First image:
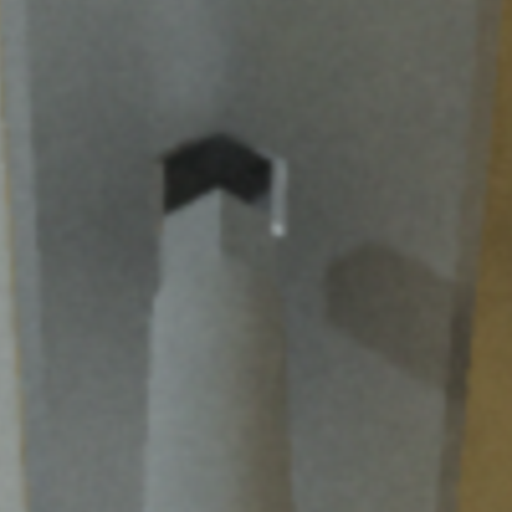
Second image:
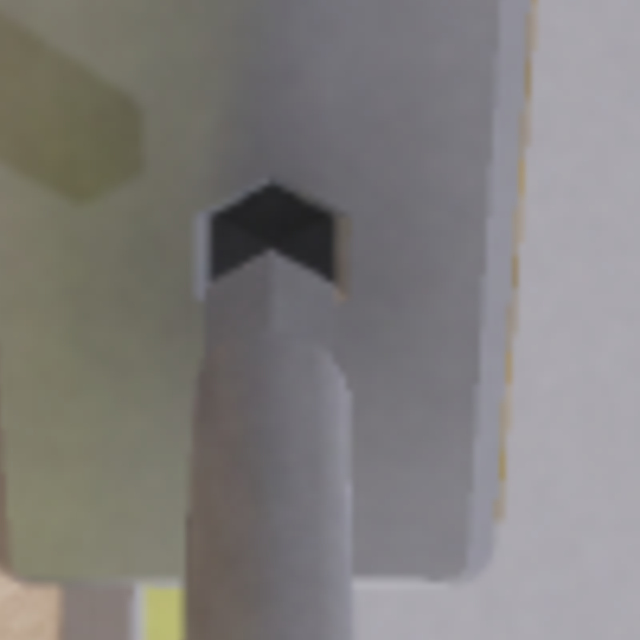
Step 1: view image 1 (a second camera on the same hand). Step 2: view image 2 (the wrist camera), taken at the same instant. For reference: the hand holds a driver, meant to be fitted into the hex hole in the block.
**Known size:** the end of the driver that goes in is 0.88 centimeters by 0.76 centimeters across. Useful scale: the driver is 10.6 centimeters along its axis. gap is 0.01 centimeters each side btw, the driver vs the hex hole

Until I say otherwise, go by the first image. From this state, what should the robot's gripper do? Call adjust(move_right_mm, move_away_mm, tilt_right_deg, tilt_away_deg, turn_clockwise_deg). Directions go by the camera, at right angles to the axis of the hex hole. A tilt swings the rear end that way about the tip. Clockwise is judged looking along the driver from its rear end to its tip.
adjust(0.0, 0.0, 0, 0, 0)
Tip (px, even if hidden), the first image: (218, 243)
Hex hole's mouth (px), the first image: (218, 196)
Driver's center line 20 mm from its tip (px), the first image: (218, 399)
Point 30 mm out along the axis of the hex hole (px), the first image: (217, 425)
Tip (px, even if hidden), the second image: (271, 313)
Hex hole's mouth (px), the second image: (272, 257)
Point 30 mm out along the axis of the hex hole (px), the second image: (270, 523)
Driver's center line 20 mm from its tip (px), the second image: (269, 494)
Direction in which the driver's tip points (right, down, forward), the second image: [-0.01, -0.67, 0.74]
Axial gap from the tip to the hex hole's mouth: 7.0 mm
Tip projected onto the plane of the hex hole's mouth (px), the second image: (271, 258)
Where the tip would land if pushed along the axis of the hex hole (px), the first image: (218, 195)
